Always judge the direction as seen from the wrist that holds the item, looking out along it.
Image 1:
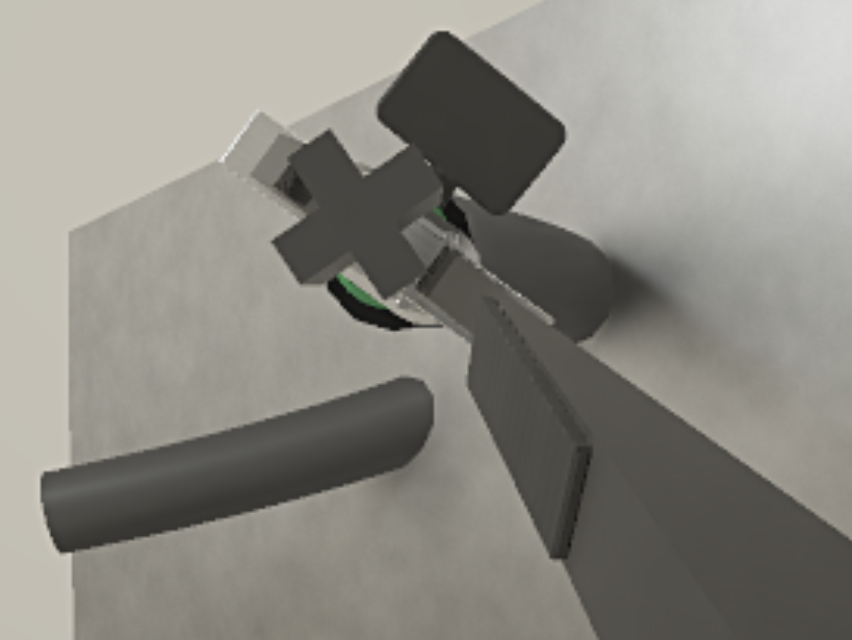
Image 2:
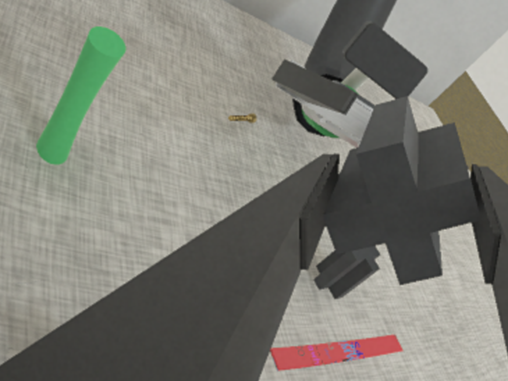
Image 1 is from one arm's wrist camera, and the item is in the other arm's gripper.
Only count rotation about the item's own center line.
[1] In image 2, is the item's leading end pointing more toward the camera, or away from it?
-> away

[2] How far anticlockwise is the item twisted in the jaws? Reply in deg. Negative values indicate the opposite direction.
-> 20
